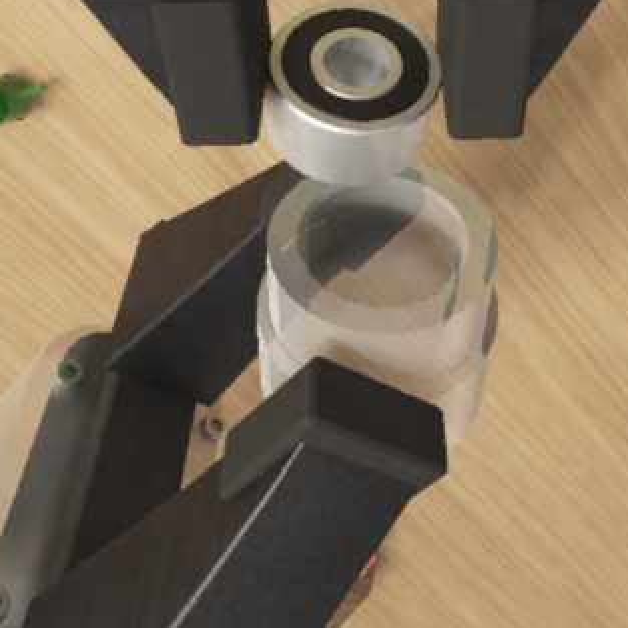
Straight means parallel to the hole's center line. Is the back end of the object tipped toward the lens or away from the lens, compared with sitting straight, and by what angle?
Toward the lens, 13°
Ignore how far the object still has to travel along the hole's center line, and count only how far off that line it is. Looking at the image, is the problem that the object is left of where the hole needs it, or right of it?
It's left of it.
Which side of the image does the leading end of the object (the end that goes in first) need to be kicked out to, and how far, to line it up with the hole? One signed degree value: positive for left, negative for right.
-5°
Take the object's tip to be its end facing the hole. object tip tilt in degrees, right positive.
-5
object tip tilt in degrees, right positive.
-5
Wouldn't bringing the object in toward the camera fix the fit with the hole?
Yes
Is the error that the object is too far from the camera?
Yes
